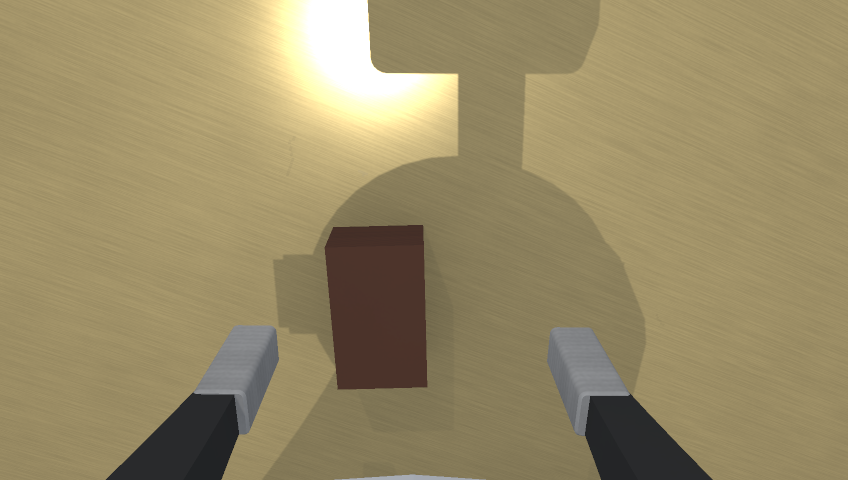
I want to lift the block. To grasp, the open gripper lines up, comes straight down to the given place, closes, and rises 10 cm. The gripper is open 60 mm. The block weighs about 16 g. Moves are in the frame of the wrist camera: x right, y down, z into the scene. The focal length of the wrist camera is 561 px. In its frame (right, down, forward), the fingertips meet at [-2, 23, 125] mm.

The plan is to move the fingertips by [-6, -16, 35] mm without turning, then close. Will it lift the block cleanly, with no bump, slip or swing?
Yes.

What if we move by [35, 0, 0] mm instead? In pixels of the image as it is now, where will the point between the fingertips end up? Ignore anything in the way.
[569, 344]

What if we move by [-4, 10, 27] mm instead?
[400, 361]

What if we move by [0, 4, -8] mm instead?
[412, 371]

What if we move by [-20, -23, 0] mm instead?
[325, 239]

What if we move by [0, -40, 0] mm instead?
[413, 164]

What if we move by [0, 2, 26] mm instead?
[415, 333]

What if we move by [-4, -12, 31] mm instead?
[401, 282]
